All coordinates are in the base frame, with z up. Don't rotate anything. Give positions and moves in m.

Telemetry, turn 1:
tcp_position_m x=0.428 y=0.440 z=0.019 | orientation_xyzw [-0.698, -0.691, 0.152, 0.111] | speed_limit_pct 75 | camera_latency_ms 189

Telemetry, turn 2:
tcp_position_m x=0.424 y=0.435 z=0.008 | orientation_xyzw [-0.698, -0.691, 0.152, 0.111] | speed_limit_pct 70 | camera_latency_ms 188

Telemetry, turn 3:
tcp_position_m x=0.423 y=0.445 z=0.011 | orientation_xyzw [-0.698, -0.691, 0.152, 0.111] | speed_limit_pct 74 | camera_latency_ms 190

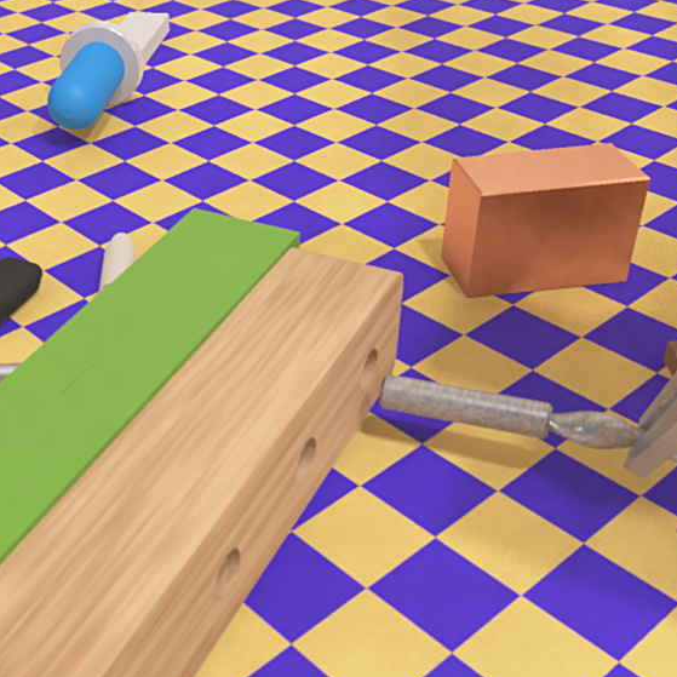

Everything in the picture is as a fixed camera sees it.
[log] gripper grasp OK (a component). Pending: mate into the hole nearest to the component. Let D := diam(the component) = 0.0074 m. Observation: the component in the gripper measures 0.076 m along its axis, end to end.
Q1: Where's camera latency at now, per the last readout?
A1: 190 ms

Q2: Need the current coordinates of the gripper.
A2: x=0.423 y=0.445 z=0.011

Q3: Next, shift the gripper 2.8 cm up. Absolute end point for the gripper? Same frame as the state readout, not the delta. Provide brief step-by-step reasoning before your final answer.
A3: Now at x=0.423 y=0.445 z=0.011
Move by x=0.000 y=0.000 z=0.028
x: 0.423 + 0.000 = 0.423
y: 0.445 + 0.000 = 0.445
z: 0.011 + 0.028 = 0.039
So: x=0.423 y=0.445 z=0.039

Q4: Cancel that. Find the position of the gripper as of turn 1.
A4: x=0.428 y=0.440 z=0.019
